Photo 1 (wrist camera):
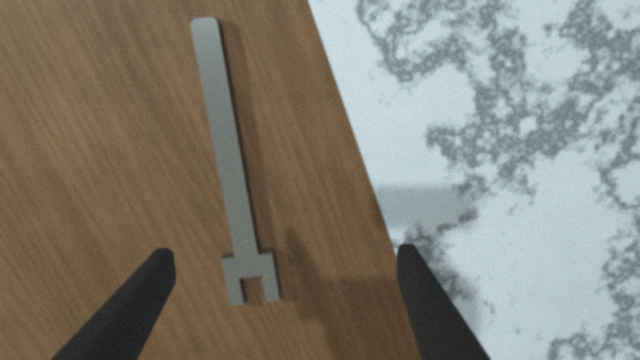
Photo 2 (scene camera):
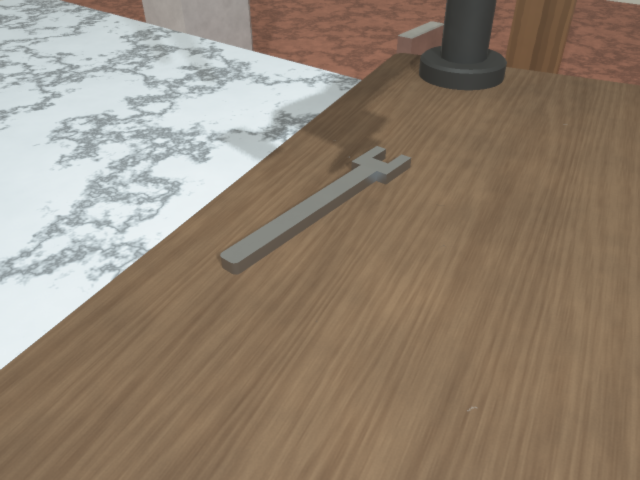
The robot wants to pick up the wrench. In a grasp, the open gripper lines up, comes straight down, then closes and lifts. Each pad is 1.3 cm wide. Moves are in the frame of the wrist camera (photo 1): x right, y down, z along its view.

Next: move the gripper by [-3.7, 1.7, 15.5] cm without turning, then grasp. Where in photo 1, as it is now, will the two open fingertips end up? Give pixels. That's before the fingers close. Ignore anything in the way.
[189, 248] and [297, 246]

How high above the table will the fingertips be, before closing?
0.5 cm

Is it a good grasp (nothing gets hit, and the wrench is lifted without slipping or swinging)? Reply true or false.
true

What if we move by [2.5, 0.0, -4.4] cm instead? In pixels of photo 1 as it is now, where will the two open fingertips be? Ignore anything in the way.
[232, 300] and [547, 295]

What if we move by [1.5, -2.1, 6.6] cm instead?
[255, 189] and [408, 187]

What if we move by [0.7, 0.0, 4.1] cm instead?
[223, 246] and [397, 243]
